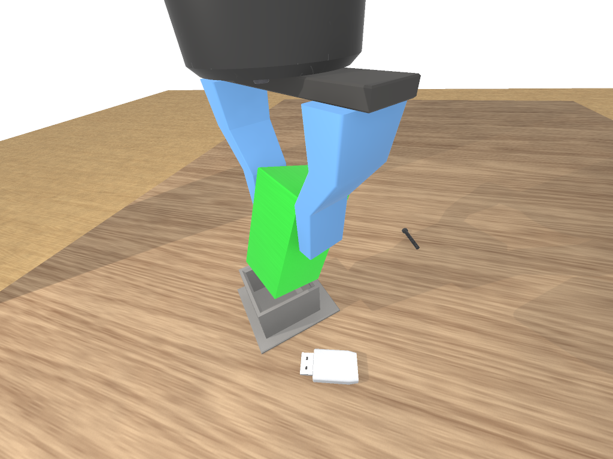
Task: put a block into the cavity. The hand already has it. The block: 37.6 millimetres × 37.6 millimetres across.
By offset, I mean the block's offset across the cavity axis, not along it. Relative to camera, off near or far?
Near

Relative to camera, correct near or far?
Far

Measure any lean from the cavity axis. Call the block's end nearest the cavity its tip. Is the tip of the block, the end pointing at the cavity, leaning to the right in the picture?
No

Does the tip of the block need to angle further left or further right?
Further right

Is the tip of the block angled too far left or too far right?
Too far left

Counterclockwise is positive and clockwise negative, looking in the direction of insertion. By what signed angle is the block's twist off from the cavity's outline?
+11°

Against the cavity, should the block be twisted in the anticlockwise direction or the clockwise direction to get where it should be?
clockwise

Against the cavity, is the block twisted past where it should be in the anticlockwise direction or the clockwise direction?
anticlockwise

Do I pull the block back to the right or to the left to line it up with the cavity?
left

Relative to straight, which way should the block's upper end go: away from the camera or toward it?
Its upper end should go toward the camera.

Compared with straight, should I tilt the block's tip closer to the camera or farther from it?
Farther from the camera.

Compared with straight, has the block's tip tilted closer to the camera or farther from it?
Closer to the camera.
